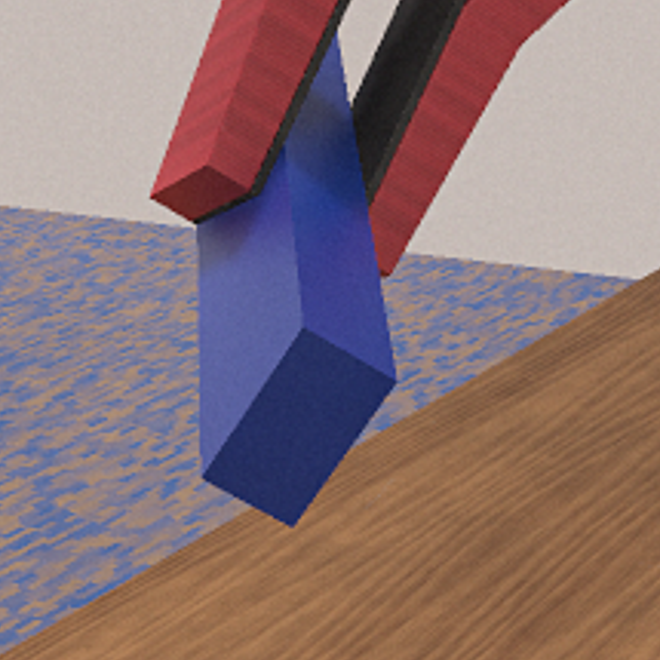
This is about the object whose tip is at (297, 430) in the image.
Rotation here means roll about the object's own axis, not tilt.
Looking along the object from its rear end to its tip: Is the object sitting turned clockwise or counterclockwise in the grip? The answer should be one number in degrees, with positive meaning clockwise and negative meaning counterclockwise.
0
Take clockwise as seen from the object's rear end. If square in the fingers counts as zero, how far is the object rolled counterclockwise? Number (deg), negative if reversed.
0
